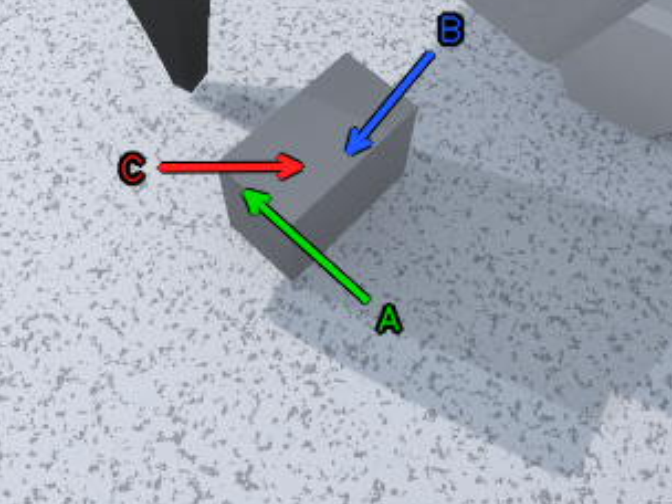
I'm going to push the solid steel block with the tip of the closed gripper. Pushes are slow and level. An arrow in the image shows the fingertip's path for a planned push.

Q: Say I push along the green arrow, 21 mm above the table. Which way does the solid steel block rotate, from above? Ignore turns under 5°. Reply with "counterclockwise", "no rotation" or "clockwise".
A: clockwise
